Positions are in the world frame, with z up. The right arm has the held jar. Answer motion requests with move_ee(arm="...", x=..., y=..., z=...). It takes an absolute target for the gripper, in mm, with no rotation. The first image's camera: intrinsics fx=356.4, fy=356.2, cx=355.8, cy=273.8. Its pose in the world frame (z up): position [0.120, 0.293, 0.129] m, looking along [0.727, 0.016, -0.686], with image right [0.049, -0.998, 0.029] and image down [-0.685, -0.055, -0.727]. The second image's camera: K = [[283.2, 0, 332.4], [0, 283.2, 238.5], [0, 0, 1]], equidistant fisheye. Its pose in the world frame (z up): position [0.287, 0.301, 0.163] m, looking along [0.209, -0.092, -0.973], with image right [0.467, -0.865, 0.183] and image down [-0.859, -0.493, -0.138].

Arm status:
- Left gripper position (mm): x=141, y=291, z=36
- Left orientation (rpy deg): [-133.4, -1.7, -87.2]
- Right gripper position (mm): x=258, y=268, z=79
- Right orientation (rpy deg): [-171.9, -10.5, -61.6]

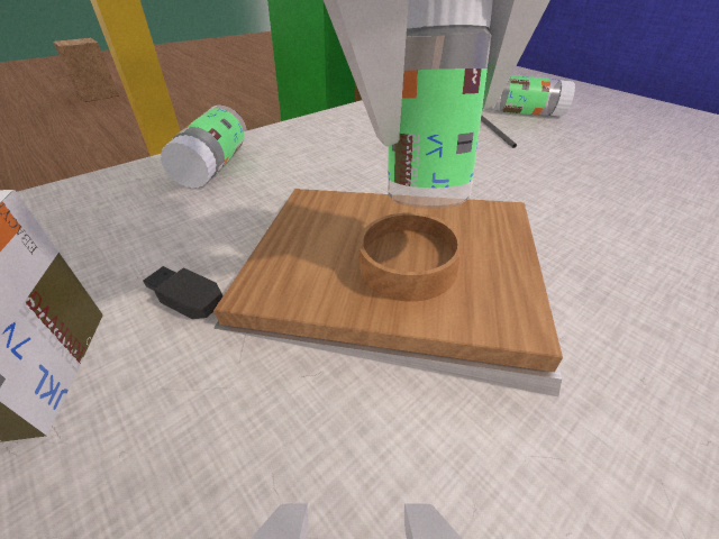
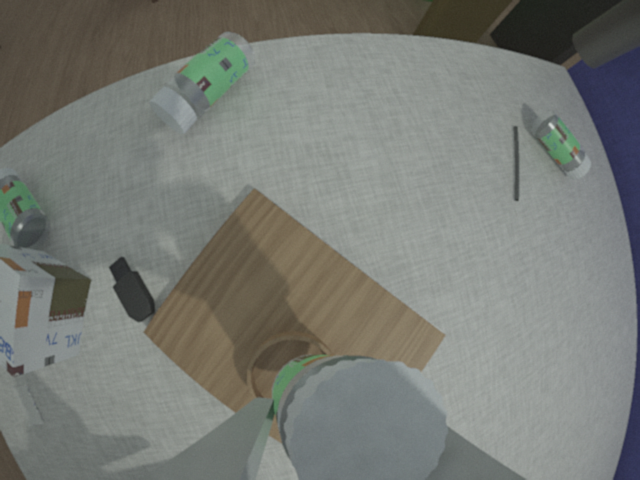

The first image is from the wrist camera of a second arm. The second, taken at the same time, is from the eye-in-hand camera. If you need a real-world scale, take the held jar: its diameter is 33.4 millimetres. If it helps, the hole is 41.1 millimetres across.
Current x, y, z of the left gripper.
x=141, y=291, z=36

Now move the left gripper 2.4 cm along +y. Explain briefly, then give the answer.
Now at x=141, y=291, z=36
Move by x=0, y=24, z=0
x: 141 + 0 = 141
y: 291 + 24 = 315
z: 36 + 0 = 36
Answer: move_ee(arm="left", x=141, y=315, z=36)

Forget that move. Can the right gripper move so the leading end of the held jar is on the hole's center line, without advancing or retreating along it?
move_ee(arm="right", x=254, y=275, z=78)

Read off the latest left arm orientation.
[-133.4, -1.7, -87.2]
